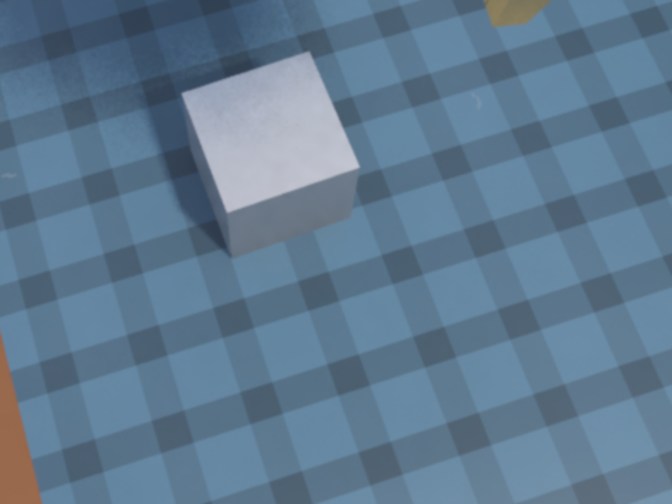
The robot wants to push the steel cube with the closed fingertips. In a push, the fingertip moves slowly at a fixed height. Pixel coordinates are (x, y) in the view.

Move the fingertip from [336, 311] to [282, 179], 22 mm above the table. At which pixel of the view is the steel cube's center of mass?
[269, 158]

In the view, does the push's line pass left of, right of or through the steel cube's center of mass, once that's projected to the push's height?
Through it

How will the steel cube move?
It slides along with almost no turn.
